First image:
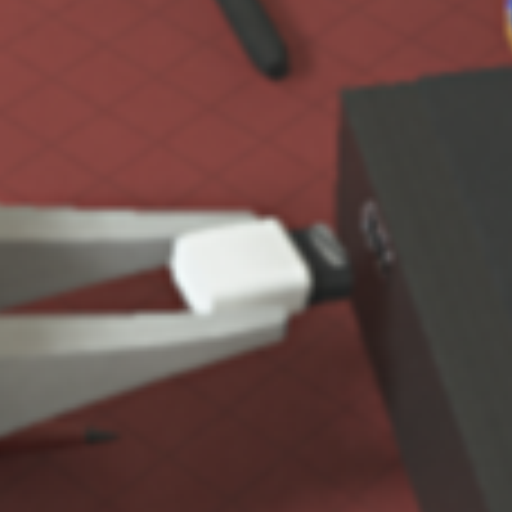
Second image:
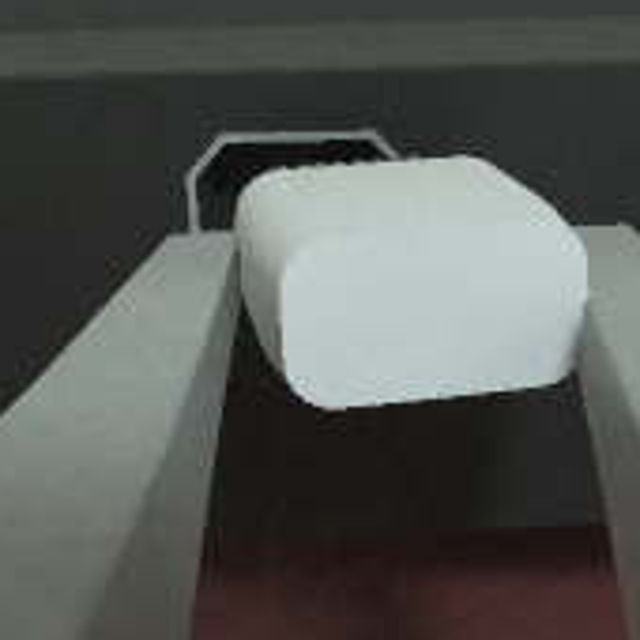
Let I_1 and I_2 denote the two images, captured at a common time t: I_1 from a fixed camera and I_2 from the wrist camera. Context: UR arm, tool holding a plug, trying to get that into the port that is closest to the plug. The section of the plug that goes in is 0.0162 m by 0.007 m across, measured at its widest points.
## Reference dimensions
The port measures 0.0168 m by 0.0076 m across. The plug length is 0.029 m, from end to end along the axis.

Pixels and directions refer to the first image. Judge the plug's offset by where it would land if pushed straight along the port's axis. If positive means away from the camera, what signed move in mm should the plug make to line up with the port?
+4.0 mm
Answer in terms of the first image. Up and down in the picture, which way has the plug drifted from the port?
Down
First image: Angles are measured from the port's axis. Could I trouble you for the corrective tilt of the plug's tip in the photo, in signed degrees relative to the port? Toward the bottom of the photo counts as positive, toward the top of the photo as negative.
+2°
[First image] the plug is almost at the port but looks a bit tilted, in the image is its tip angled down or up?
its tip is angled up.
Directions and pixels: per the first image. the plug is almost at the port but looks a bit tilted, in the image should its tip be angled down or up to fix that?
its tip should be angled down.
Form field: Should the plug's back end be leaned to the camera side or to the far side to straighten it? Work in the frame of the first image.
The back end should be leaned 14° to the far side.
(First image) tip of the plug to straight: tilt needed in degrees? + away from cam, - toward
-14°
